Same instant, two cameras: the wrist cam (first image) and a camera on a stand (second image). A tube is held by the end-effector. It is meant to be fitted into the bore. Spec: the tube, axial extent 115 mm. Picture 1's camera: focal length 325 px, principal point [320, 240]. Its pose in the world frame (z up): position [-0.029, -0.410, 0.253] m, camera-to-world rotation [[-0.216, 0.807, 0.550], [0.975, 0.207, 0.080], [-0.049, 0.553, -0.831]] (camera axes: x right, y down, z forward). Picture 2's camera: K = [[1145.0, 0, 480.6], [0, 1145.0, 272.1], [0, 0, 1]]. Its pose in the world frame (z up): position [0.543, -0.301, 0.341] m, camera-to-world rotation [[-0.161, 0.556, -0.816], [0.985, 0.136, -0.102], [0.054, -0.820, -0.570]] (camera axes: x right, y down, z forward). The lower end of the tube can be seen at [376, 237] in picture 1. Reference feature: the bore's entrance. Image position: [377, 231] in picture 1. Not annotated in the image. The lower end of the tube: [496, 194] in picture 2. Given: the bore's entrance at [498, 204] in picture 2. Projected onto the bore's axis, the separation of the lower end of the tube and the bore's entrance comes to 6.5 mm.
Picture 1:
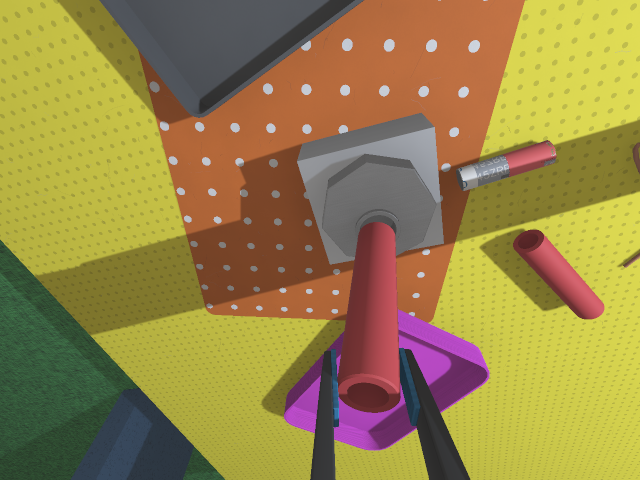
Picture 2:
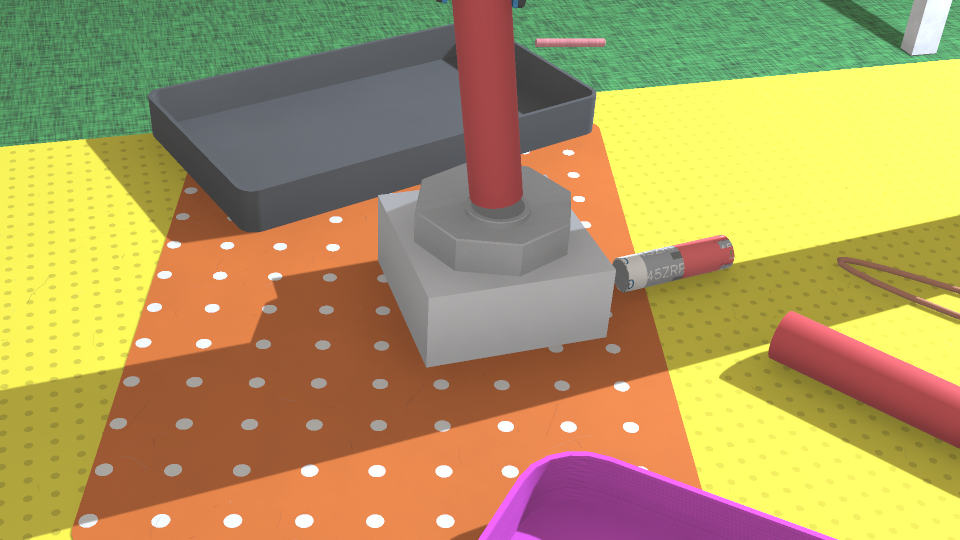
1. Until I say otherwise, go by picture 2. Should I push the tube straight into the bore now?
Not yet. Swing the tube's back end 7 degrees right, pivoting on its tip. Shift the tube 1.3 mm right and 1.6 mm to the far side. Then guide it straight in.
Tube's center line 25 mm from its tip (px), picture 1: [375, 259]
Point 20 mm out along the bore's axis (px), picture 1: [380, 247]
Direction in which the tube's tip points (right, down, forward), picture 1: [0.17, -0.54, 0.82]
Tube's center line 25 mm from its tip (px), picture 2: [492, 147]
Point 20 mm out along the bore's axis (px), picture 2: [500, 168]
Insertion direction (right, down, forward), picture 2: [-0.05, 0.82, 0.57]
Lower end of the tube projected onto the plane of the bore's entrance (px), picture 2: [495, 206]
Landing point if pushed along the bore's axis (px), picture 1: [375, 232]
